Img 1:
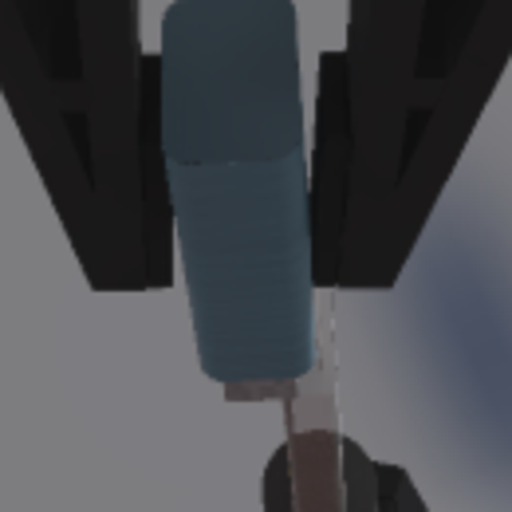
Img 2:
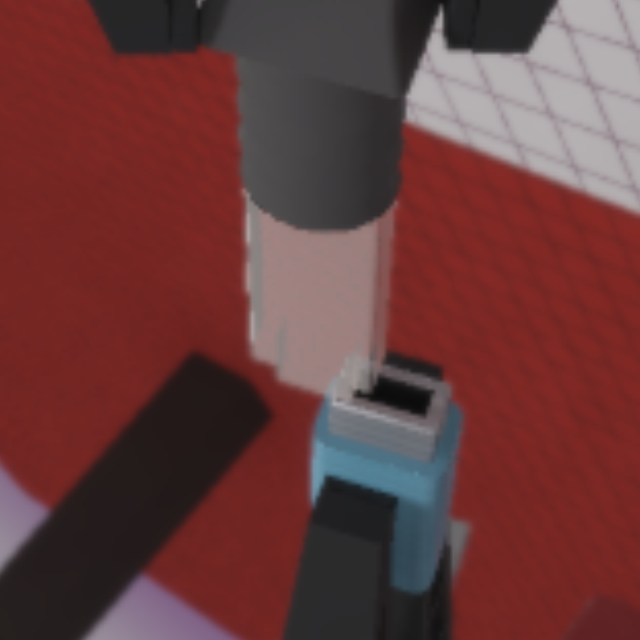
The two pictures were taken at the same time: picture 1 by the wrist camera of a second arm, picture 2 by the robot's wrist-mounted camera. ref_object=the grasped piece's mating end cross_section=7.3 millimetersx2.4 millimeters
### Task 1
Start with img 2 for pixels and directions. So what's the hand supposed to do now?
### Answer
Shift the grasped piece 7 mm right and 2 mm farther from the camera. Then push it straight in.

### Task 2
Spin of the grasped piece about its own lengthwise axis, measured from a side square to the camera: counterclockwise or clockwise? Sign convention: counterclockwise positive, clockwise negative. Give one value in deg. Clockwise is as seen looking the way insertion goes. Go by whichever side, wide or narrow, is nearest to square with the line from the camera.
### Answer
-18
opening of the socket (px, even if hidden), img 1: (261, 344)
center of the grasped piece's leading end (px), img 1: (303, 303)
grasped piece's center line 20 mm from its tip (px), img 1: (313, 415)
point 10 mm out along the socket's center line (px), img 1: (268, 403)
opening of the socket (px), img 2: (390, 392)
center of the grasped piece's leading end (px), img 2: (317, 381)
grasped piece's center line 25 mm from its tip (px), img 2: (319, 239)
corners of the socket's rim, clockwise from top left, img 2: (357, 369), (433, 391), (425, 416), (348, 393)
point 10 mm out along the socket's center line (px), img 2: (395, 340)
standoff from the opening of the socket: 4 mm
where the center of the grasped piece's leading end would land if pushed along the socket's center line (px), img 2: (317, 403)
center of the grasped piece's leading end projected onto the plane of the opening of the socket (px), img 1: (301, 274)
